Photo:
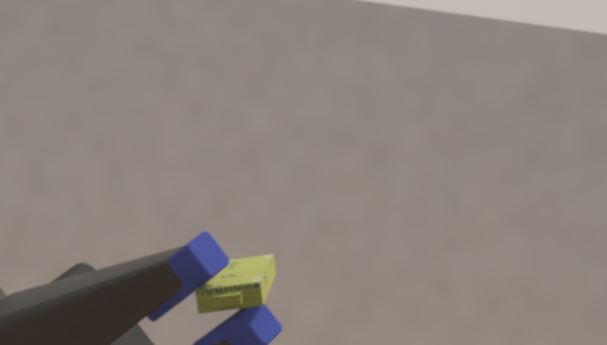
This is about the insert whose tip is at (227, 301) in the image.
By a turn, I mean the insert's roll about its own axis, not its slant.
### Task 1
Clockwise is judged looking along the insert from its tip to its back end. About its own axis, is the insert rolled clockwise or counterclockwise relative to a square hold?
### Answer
clockwise
